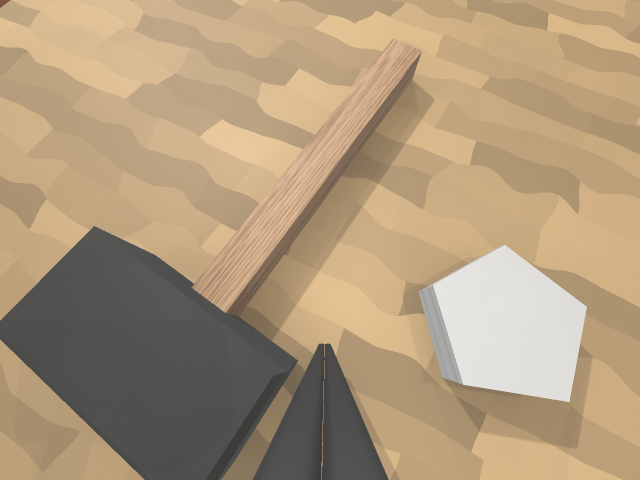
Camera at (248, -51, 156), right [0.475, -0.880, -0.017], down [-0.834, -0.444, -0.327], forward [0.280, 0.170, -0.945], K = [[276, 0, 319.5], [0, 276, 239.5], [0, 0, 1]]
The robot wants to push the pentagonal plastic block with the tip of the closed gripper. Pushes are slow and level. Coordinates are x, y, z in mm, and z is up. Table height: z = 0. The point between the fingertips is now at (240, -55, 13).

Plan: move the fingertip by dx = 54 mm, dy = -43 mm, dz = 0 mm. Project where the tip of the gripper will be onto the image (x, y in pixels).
(448, 295)

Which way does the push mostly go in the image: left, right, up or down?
right

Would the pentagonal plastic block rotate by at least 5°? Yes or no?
Yes

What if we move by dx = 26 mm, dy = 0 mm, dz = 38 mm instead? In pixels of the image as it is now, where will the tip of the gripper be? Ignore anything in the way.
(356, 294)

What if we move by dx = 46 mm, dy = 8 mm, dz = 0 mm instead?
(351, 262)

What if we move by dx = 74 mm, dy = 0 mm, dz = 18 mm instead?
(394, 214)
